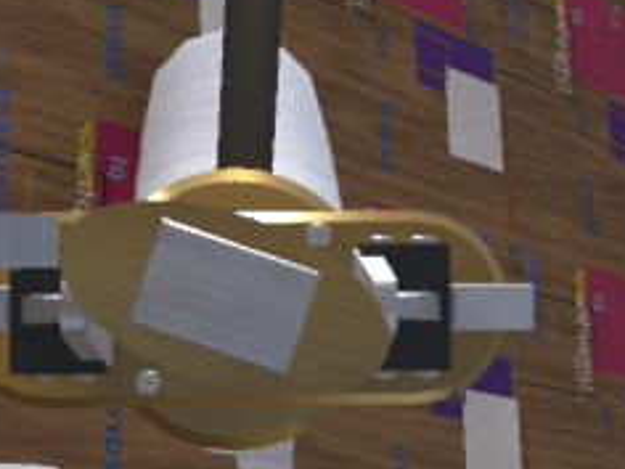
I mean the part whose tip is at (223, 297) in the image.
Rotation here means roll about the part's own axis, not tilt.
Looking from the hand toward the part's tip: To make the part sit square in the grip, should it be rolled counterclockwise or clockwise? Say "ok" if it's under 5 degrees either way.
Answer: Clockwise
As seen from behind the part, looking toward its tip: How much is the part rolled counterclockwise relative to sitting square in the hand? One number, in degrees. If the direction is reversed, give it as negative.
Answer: 19
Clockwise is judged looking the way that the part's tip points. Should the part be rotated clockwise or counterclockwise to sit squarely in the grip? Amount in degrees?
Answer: 19 degrees clockwise
